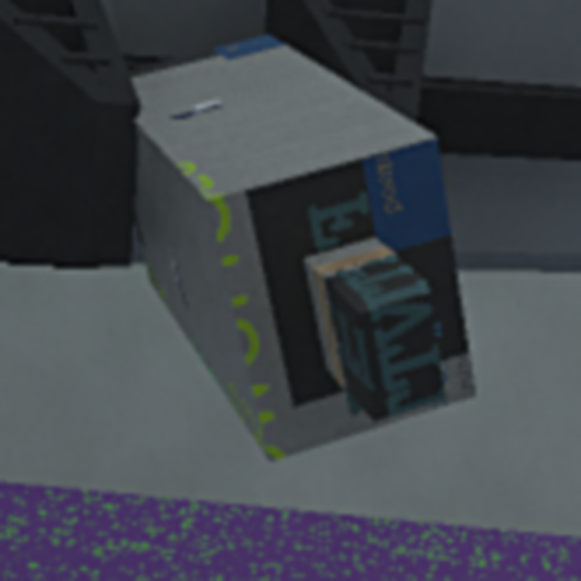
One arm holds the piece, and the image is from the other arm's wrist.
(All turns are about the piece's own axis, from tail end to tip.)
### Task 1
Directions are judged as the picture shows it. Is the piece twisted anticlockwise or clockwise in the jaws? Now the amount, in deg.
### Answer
Anticlockwise, 18°

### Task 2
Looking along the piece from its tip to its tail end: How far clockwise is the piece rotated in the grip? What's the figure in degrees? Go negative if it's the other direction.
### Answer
-18

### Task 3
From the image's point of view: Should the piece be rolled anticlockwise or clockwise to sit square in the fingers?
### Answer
Clockwise

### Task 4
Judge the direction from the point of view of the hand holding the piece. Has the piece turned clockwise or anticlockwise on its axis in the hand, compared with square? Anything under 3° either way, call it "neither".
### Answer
Clockwise
